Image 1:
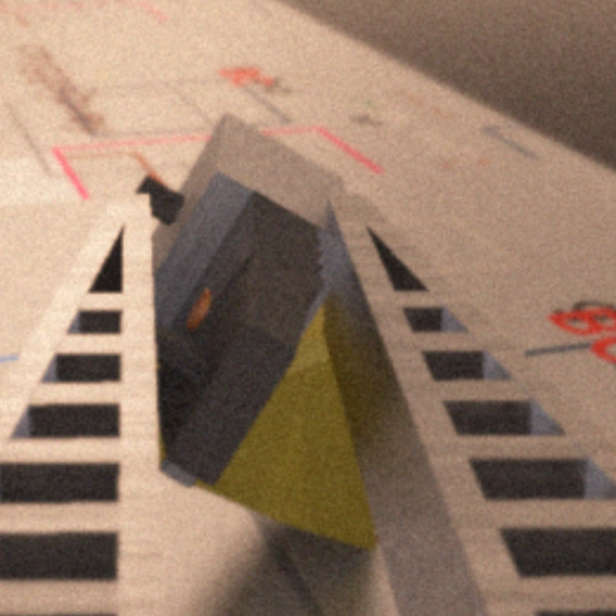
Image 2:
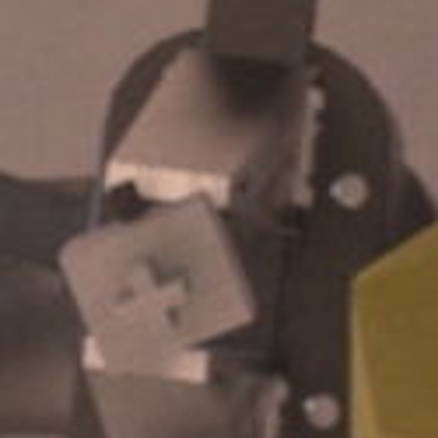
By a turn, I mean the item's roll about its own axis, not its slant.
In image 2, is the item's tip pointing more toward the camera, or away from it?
Toward

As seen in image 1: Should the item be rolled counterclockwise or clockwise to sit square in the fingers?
Counterclockwise
